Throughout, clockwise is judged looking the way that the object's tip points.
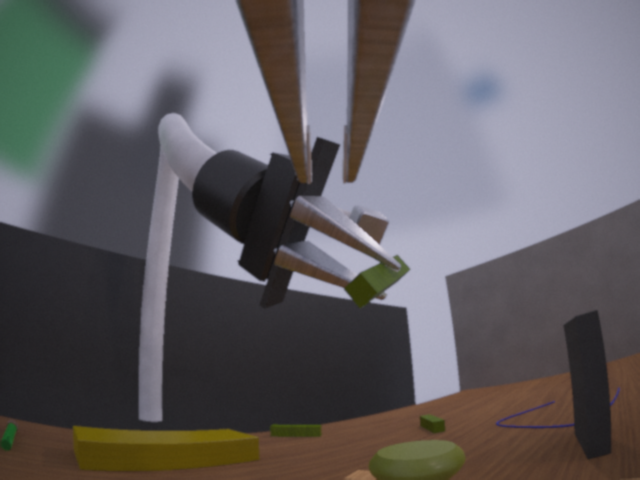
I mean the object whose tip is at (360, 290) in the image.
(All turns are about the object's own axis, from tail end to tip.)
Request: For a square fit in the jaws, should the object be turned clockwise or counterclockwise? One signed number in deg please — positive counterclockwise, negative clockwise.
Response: -20
